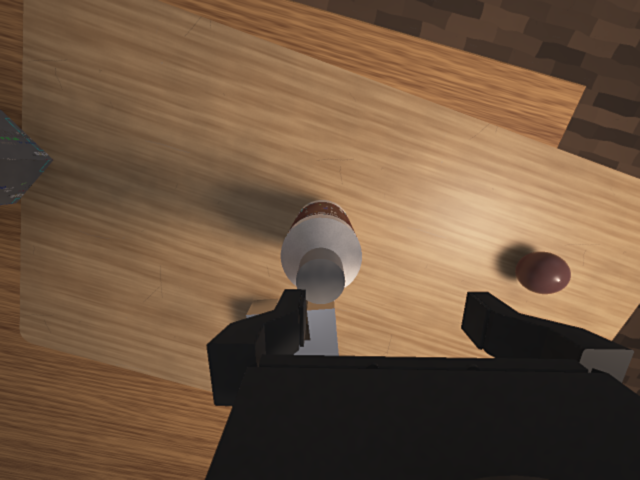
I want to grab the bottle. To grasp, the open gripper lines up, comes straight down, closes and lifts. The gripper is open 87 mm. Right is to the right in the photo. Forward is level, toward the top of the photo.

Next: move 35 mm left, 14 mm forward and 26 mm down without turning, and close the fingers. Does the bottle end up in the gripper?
Yes
